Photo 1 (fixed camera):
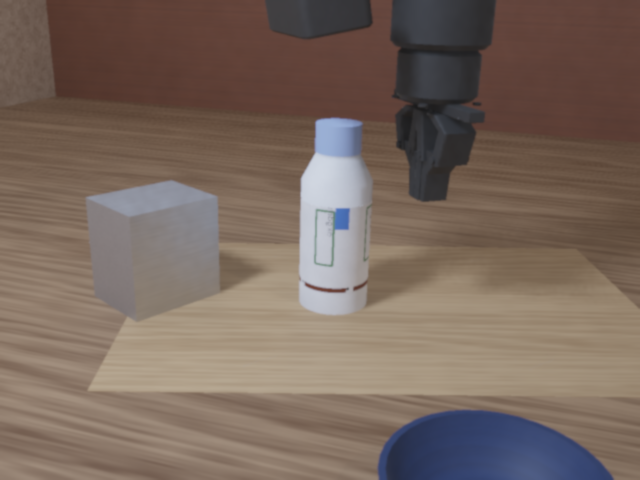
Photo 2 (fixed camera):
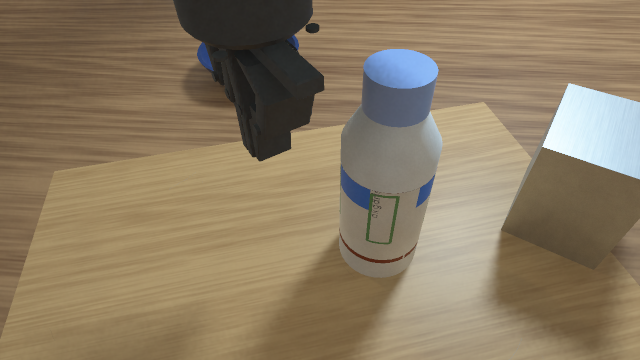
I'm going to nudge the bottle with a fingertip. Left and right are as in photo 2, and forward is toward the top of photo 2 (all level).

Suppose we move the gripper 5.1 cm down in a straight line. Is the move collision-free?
Yes
